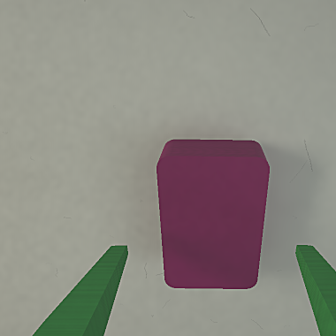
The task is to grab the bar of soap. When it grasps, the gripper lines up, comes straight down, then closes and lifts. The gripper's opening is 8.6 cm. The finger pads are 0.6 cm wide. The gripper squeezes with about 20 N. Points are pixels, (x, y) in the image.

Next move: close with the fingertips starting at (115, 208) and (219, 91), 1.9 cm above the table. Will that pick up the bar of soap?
No
